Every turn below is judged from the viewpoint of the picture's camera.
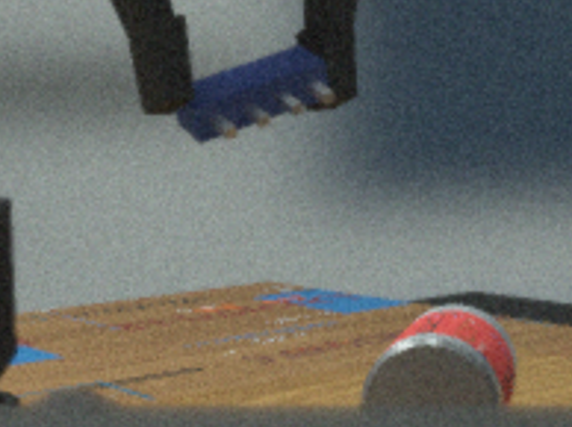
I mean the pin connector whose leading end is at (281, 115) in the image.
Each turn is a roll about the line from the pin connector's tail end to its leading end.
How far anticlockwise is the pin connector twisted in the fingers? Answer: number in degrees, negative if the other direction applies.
19
